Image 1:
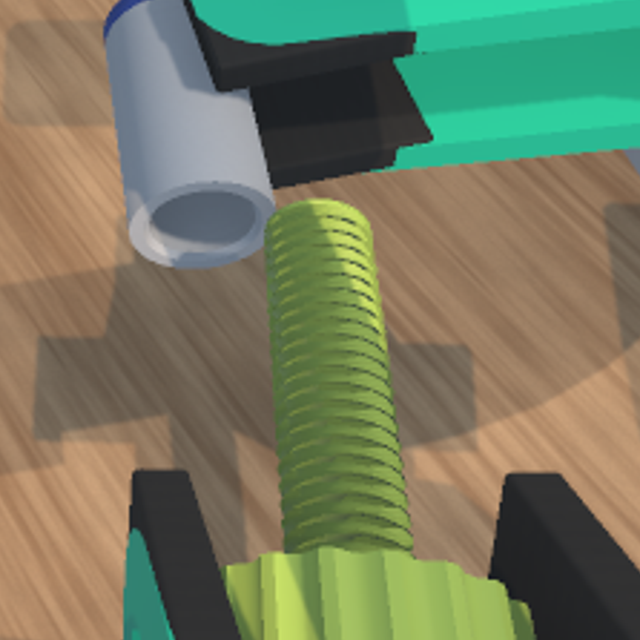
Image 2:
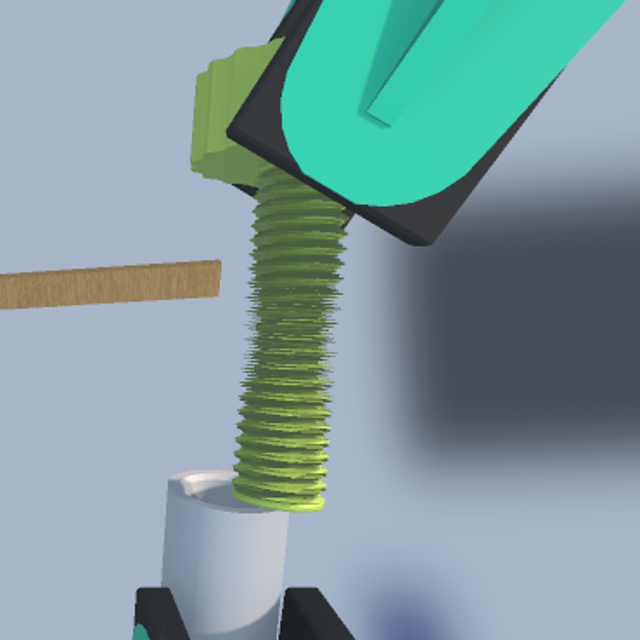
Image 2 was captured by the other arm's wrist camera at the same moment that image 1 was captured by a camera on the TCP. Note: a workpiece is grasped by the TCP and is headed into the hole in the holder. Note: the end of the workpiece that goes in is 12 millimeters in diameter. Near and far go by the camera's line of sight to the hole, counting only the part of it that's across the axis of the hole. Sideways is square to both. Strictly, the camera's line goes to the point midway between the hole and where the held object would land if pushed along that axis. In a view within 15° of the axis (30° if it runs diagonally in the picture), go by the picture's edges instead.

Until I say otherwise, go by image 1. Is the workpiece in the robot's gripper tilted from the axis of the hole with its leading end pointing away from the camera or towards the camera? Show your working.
If it were straight, the workpiece would be seen about 55° from end-on
It's seen about 52° from end-on
Its rear end leans 55 - 52 = 3° towards the camera, so its leading end points away from the camera
So: away
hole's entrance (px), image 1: [202, 227]
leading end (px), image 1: [316, 228]
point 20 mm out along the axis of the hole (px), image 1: [230, 375]
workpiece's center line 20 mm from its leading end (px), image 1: [331, 380]
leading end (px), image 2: [276, 501]
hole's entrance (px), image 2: [227, 489]
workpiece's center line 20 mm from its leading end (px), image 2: [288, 351]
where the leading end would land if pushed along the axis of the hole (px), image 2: [274, 524]
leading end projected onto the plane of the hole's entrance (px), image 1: [310, 205]

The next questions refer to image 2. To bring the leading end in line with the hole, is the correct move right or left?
left

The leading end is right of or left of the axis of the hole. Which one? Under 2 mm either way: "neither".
right

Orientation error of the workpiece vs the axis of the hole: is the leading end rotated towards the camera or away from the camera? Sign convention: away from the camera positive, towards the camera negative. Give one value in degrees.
-8
